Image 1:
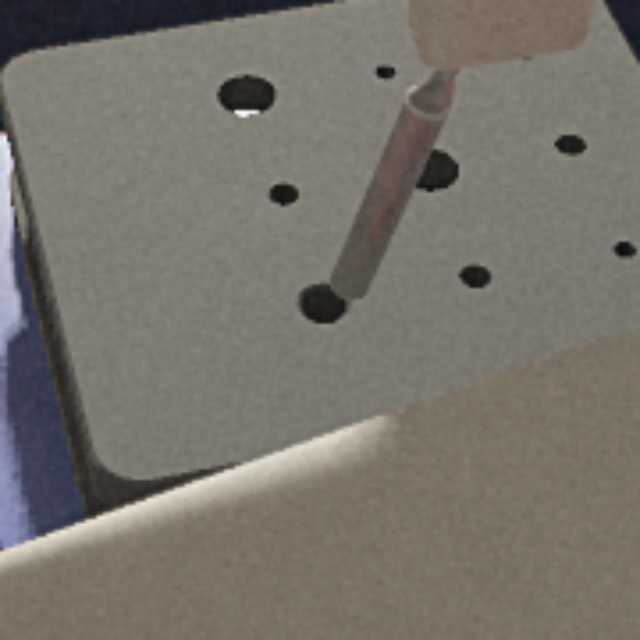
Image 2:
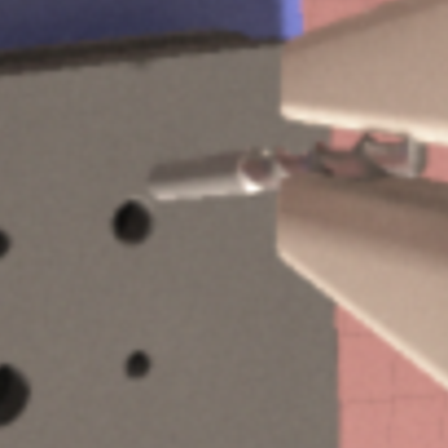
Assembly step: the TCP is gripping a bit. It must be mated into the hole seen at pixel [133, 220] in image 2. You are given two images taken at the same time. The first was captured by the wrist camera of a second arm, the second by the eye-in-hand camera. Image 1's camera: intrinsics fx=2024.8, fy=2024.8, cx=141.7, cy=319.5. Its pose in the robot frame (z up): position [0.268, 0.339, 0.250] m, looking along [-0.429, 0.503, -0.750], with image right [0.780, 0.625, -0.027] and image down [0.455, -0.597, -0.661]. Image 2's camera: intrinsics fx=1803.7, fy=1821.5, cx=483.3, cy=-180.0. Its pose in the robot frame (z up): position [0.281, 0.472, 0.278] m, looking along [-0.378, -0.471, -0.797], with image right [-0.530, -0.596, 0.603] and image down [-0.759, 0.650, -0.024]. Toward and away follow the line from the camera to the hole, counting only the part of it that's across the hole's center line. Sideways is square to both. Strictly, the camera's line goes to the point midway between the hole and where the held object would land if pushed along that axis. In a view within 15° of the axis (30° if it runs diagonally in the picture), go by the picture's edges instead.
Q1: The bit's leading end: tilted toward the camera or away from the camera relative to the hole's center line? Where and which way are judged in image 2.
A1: away

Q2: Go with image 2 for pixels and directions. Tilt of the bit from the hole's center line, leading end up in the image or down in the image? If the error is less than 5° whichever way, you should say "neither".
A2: down

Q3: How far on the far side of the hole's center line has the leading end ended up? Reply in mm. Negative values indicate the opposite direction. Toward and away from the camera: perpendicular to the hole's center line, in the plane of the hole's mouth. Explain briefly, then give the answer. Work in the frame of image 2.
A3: Image 2: leading end at (163, 180), hole at (133, 220)
Image 1: leading end at (348, 285), hole at (323, 303)
Let g be the gap along the axis, d the offset away from image 2's camera, and s the offset downward in image 2
s ≈ -4.2 mm
In image 2 it looks 1.3 mm out along the axis: 0.47 g + 0.88 d + 0.02 s = 1.3
In image 1 it looks 1.6 mm out along the axis: 0.67 g + 0.07 d + 0.74 s = 1.6
Solving: g = 7.3 mm, d = -2.3 mm
So: -2.3
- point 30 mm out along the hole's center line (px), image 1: (339, 32)
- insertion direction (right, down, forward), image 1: [0.03, 0.66, 0.75]
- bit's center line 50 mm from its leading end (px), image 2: (396, 153)
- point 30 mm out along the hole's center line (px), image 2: (299, 277)
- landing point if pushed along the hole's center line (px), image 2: (127, 170)
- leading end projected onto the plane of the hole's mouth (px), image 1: (343, 344)

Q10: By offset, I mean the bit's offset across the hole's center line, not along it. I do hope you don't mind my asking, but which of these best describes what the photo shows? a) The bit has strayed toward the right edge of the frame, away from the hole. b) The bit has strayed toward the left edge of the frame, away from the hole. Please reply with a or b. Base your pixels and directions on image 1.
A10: a

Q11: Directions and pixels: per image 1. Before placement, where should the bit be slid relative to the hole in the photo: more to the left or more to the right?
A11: It should be slid more to the left.
